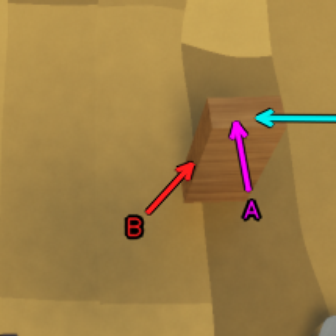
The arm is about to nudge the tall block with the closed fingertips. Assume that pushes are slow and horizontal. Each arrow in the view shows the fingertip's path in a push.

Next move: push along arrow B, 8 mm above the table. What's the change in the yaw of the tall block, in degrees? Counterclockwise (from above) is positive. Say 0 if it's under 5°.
-23
